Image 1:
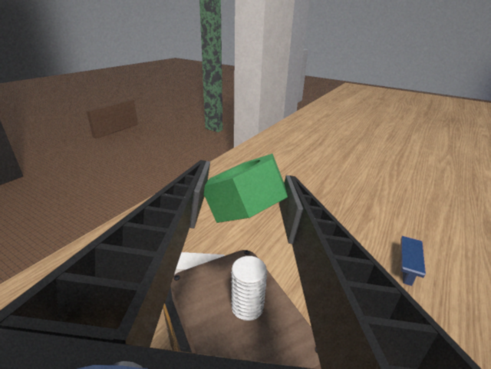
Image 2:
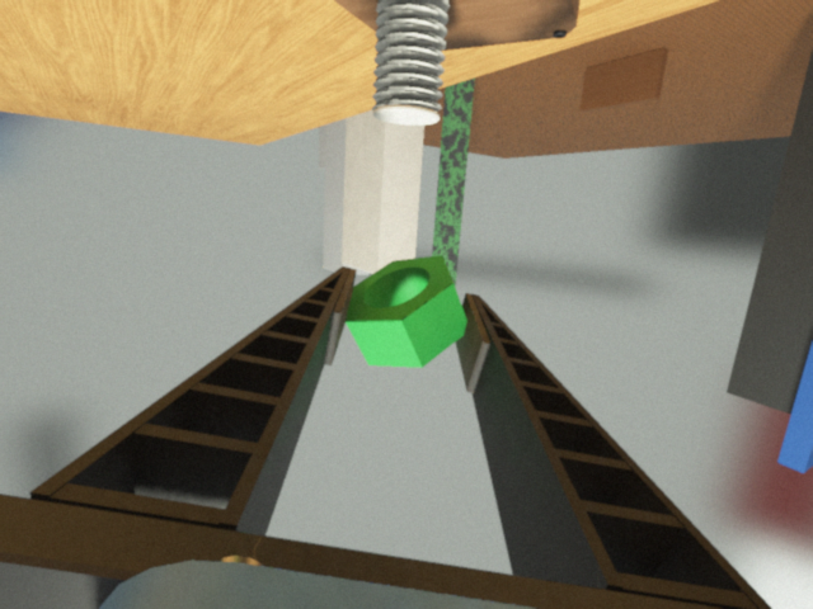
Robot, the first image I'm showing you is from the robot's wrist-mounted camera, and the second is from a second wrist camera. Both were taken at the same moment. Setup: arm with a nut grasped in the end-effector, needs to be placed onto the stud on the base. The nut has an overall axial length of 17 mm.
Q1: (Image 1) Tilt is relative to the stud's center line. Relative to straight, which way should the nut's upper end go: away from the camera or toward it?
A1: Its upper end should go toward the camera.
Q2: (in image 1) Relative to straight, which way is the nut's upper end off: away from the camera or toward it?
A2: Its upper end is off away from the camera.
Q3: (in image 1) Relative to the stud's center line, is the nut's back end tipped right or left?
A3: Left
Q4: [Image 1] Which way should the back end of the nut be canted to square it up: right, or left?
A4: It should be canted right.
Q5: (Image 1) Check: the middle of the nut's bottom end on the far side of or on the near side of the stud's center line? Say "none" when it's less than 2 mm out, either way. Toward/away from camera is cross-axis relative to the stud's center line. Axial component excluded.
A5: Near side
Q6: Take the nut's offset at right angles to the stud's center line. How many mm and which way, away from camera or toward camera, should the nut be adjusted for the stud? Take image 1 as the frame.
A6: 7.2 mm away from the camera.
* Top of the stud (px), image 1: (249, 268)
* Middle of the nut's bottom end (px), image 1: (252, 204)
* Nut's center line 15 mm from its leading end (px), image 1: (240, 173)
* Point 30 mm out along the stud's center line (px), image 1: (251, 225)
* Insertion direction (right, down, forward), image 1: [-0.03, 0.86, 0.51]
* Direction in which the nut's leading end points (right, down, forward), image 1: [0.38, 0.91, 0.18]
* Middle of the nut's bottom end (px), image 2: (396, 286)
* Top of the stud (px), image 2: (406, 118)
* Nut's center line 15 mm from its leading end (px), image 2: (413, 325)
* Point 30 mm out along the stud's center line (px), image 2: (399, 224)
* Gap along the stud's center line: 47.6 mm
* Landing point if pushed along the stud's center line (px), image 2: (406, 113)
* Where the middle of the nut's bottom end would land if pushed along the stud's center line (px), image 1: (249, 278)
